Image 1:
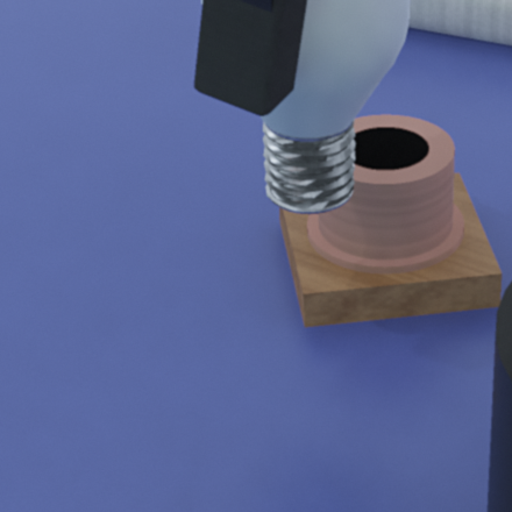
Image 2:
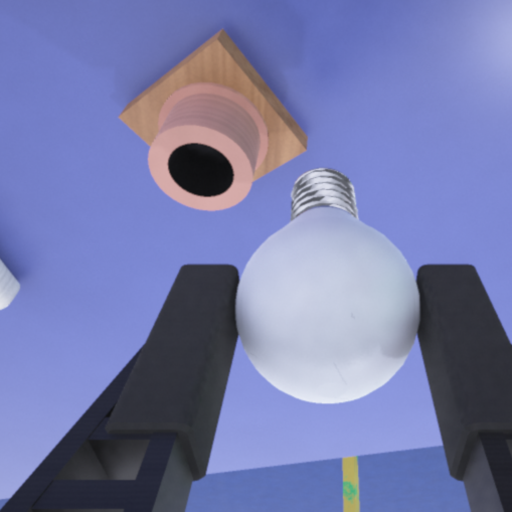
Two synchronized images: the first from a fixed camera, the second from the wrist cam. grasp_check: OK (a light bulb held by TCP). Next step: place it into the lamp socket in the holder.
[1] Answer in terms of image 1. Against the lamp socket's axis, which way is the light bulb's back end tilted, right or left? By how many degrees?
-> 0.5° right

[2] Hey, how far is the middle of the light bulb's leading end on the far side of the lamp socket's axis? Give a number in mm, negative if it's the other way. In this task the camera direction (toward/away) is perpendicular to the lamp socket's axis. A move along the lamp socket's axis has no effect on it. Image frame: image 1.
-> -25.3

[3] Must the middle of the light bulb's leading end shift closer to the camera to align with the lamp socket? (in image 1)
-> no

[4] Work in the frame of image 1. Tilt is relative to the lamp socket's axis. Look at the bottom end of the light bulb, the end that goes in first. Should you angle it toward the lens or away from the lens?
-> toward

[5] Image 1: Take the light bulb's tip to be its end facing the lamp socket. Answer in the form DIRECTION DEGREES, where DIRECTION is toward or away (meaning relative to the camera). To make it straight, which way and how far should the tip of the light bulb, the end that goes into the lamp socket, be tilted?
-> toward 2.7
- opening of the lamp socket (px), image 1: (385, 148)
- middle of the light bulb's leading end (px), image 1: (310, 191)
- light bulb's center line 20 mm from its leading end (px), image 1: (307, 77)
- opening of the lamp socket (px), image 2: (201, 171)
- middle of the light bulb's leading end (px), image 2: (323, 192)
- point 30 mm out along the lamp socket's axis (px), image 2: (164, 268)
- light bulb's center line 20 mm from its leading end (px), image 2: (325, 257)
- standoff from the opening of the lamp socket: 7.1 mm
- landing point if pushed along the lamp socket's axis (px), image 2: (323, 173)
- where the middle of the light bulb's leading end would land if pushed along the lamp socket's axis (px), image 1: (311, 229)
